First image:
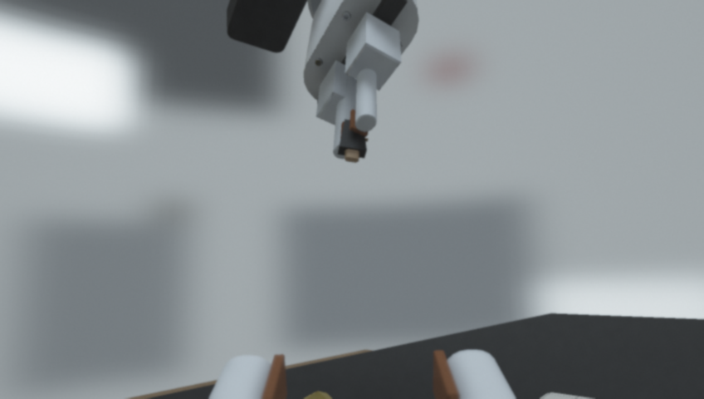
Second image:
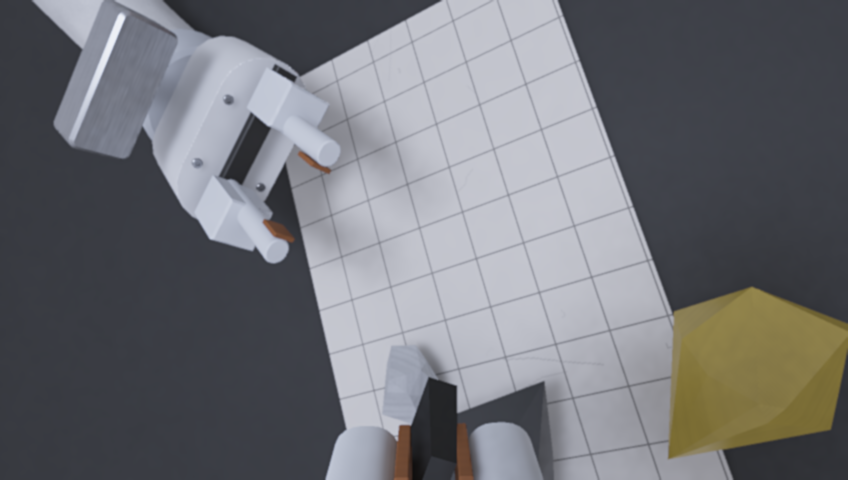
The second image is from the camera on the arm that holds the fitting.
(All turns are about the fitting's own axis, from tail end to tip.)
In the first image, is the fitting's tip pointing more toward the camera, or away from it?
toward
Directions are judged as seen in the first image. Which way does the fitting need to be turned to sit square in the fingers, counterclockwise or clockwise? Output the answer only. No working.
clockwise
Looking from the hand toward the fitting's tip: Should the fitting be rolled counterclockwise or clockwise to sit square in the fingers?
counterclockwise
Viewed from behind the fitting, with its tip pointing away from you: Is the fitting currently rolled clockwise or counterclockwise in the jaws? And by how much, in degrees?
clockwise, 20 degrees
